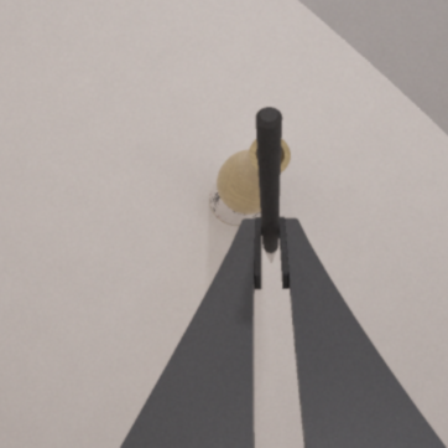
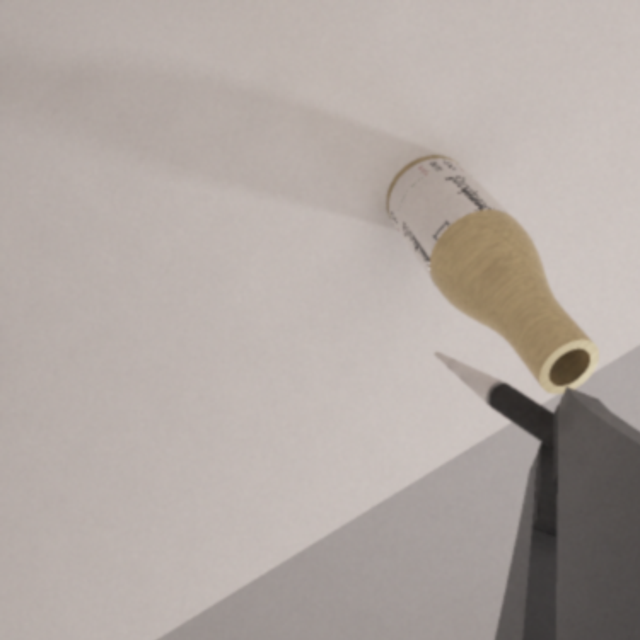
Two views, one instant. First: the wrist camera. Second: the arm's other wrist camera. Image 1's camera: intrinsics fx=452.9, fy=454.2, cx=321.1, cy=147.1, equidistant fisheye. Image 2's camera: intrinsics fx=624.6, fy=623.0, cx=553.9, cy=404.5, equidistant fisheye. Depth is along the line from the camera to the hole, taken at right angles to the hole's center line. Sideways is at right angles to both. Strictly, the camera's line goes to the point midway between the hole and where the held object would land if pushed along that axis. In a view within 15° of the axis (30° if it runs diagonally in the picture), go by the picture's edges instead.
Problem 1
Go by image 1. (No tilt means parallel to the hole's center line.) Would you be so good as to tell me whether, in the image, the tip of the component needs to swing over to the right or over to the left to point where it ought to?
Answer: It needs to swing 13° over to the left.
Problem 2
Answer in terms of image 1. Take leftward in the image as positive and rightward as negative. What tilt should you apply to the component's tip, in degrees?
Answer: 13°
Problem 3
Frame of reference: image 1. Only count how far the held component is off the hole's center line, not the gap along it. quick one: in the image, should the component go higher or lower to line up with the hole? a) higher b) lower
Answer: a
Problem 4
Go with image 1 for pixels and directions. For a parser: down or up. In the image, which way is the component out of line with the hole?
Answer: down
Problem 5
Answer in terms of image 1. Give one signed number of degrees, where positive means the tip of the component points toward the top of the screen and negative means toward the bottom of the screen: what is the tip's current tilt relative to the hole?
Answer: -15
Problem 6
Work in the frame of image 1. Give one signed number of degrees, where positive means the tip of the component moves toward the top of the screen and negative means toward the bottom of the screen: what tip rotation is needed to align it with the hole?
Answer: 15
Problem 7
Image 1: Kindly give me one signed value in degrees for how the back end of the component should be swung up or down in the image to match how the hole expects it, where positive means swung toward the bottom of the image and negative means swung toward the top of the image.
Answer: +15°
